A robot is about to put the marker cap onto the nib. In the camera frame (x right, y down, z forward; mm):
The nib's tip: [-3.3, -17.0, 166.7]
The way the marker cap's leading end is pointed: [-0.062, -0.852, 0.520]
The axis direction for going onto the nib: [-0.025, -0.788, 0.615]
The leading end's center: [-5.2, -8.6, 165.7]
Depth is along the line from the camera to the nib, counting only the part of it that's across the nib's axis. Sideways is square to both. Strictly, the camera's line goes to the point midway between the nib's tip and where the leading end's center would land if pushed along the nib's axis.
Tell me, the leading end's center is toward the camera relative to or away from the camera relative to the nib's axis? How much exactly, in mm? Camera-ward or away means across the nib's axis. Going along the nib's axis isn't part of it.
away, 4 mm

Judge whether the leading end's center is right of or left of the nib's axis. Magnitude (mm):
left, 2 mm

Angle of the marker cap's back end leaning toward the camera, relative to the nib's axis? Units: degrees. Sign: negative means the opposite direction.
-7

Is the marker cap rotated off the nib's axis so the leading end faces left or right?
left
